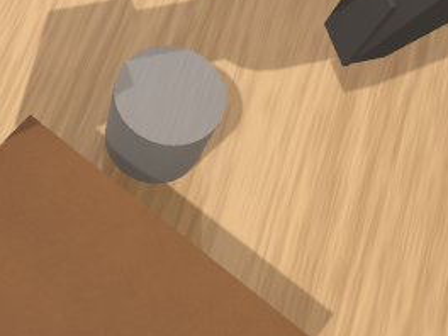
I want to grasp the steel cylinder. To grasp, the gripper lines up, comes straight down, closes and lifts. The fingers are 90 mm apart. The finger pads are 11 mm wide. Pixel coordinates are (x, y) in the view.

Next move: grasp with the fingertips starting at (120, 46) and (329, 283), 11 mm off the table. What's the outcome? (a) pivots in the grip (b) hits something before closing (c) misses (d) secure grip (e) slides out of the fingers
d
